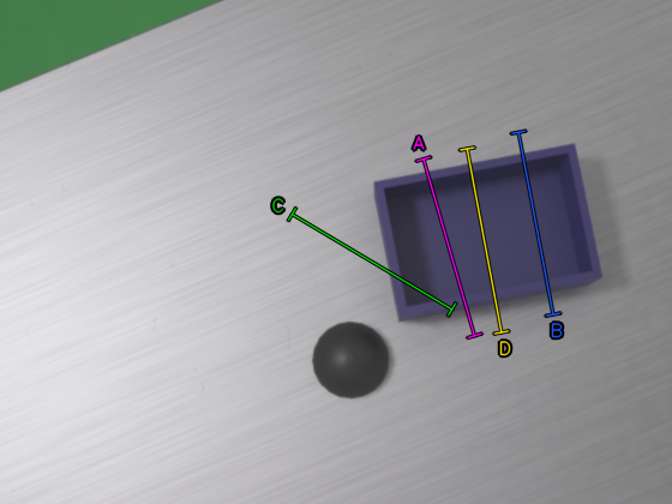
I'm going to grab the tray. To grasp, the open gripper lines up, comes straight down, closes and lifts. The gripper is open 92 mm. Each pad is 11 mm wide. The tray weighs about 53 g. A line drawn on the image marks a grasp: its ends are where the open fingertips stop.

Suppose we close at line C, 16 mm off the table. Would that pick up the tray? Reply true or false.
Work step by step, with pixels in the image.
Open fingertips: (292, 214) and (451, 309)
Way in: a finger hits the tray at (458, 305).
Answer: false
